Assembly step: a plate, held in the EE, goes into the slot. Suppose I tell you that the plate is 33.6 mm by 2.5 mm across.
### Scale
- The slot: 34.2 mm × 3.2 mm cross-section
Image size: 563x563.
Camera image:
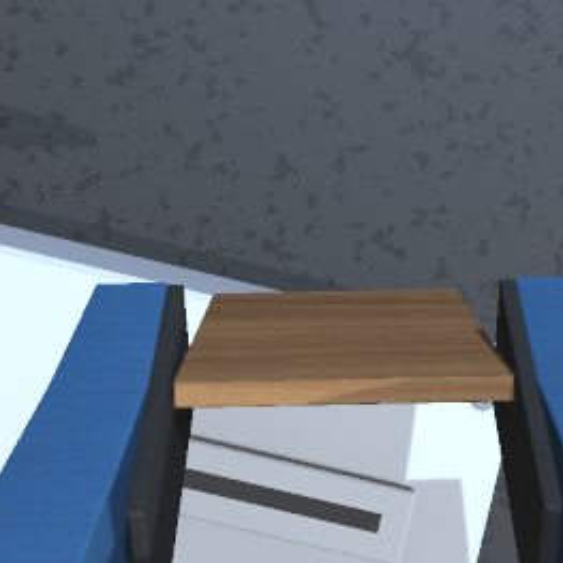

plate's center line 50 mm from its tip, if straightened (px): (333, 351)
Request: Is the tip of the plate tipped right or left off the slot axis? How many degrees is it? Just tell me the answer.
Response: left, 1 deg
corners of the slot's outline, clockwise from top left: (173, 465), (382, 514), (377, 533), (169, 484)
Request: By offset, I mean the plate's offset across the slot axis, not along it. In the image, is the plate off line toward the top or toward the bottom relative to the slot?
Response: Toward the top
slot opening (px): (275, 499)
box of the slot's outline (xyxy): [169, 465, 382, 533]
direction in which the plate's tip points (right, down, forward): [-0.04, -0.07, 1.00]
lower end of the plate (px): (335, 300)
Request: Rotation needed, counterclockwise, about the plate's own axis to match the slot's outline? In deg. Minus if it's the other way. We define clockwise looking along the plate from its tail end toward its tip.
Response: -14
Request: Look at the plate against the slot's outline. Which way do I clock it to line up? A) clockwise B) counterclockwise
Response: A
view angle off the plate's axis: 10 deg
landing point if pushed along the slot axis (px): (335, 283)
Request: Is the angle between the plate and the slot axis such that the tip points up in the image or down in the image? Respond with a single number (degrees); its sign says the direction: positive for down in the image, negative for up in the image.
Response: -4
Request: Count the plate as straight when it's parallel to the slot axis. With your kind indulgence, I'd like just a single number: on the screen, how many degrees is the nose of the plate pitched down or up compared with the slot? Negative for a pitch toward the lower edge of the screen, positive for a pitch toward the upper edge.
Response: +4°
